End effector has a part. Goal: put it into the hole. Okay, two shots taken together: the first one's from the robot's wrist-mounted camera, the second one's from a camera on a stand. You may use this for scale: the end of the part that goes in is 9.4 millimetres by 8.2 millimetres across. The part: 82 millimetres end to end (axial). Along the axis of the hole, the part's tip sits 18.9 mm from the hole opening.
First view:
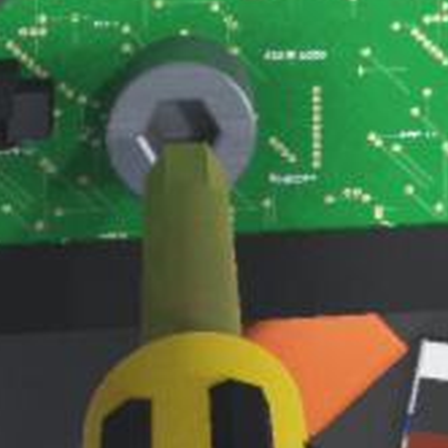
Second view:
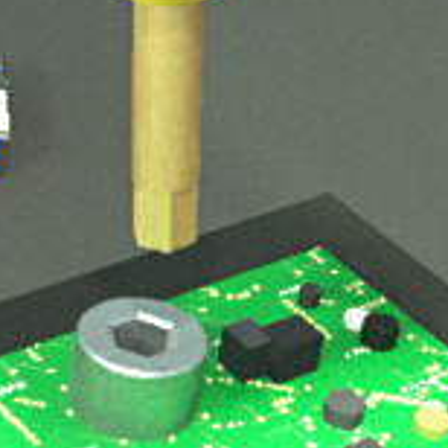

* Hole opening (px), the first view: x=181, y=136
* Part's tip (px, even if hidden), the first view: x=185, y=173
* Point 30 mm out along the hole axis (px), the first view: x=174, y=236
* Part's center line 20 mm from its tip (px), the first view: x=189, y=276
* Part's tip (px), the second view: x=164, y=238
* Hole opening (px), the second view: x=142, y=334
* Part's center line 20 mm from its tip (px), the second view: x=166, y=111
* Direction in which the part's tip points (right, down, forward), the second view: [0.06, 0.84, 0.54]
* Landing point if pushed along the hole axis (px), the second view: x=147, y=345
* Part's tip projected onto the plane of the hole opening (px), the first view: x=189, y=117

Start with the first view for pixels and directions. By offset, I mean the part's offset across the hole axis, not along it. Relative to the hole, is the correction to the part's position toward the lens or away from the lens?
Away from the lens

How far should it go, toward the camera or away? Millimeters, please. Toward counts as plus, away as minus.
-3 mm

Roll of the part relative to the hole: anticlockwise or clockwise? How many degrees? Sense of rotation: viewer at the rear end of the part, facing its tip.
0 degrees

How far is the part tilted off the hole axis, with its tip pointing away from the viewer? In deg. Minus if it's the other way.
-8
